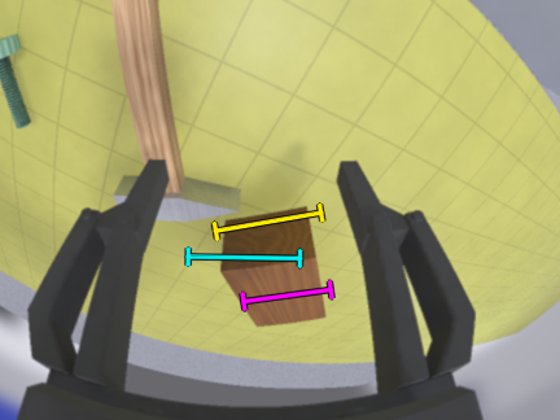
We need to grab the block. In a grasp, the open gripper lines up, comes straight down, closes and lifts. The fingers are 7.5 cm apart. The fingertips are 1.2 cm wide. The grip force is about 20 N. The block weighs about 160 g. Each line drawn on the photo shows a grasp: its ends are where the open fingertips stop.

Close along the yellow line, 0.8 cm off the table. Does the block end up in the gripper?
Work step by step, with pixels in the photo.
Open fingertips: (215, 230) and (321, 212)
Way in: clear.
The fingers overlap it by 3.7 cm from their tips.
Width at the pads: 5.9 cm
Once gripped, the pads press on it head-on.
Weight: about 160 g
Center of mass: (279, 275), 4.8 cm horizontally from the middle of where it's gripped
The pads can hold that.
Answer: Yes
